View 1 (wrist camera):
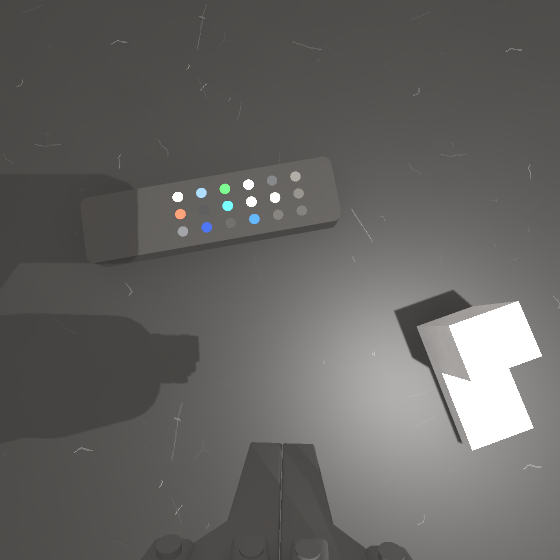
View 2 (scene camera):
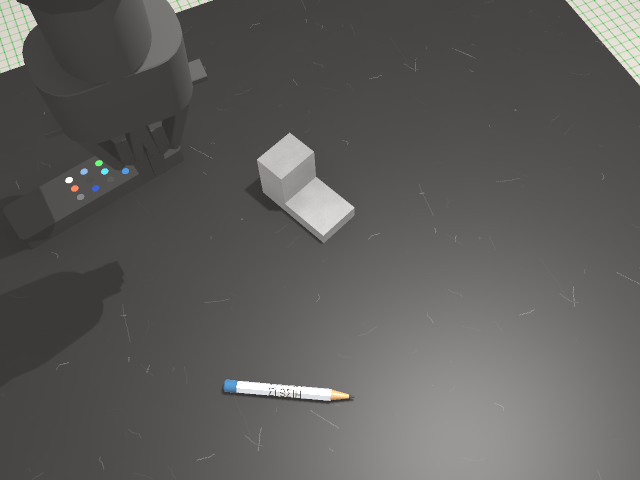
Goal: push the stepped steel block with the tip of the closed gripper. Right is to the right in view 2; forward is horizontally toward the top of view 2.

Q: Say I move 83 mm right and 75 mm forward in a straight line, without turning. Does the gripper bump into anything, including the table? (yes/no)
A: no
